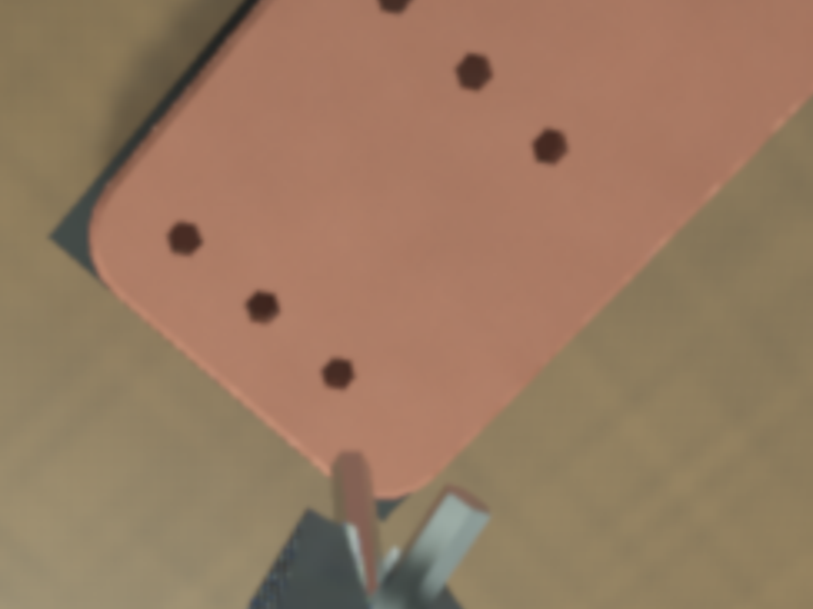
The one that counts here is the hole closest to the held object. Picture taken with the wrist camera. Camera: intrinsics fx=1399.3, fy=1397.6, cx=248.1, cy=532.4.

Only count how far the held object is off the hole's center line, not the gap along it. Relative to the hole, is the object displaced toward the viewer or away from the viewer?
Away from the viewer

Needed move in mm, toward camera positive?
0.7 mm

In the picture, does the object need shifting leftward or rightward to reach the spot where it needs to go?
It needs shifting rightward.

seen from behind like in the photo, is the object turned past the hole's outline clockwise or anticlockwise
anticlockwise

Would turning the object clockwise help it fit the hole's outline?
Yes.

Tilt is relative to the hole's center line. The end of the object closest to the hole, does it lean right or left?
It leans right.

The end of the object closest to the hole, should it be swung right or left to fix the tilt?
It should be swung left.

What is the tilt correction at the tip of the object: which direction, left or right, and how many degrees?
Left, 2°
